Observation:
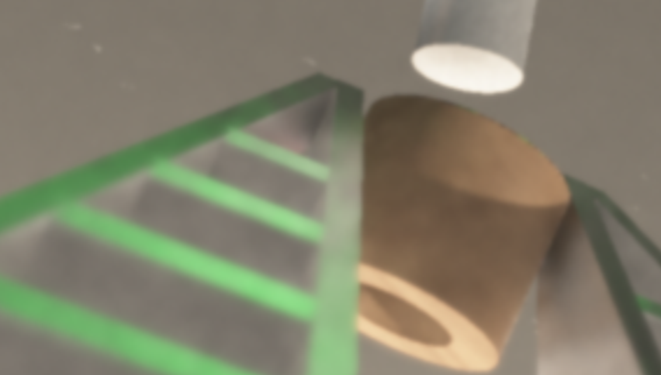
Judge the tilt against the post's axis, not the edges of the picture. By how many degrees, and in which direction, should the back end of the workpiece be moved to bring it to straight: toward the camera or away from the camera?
3°, away from the camera
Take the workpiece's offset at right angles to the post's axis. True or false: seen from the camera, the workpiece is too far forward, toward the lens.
False
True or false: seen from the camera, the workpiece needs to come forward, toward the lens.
True
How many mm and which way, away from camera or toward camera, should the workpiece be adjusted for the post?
3.5 mm toward the camera.
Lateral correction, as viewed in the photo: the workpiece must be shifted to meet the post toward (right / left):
Left
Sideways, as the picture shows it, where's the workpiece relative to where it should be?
Too far right
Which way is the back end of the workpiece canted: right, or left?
It's canted left.
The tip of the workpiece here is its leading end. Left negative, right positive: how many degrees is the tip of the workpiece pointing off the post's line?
14°
